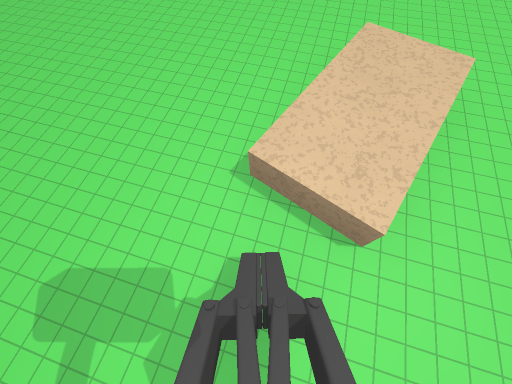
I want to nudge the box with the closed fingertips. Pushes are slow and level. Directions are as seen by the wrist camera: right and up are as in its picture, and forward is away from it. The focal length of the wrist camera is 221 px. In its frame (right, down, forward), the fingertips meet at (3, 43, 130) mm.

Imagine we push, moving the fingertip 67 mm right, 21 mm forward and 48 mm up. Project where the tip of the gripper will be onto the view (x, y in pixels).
(357, 184)

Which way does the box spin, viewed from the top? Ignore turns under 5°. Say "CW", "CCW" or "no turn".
CCW
